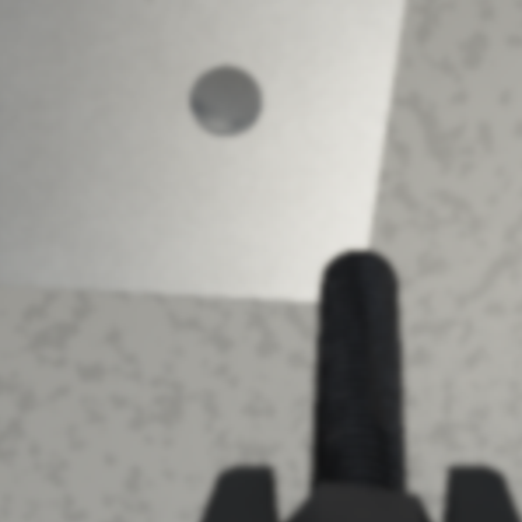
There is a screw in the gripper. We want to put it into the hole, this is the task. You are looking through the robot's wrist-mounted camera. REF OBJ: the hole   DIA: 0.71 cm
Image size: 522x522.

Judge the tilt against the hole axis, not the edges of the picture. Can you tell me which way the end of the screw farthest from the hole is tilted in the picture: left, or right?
Left
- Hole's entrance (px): (226, 101)
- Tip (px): (358, 282)
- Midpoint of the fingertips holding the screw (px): (360, 487)
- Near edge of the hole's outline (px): (216, 66)
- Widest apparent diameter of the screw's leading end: 78 px
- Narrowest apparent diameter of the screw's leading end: 70 px
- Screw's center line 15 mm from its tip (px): (358, 392)
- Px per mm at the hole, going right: 10.6
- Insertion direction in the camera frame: [-0.15, -0.55, 0.83]
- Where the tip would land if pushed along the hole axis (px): (298, 94)
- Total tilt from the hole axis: 9 degrees
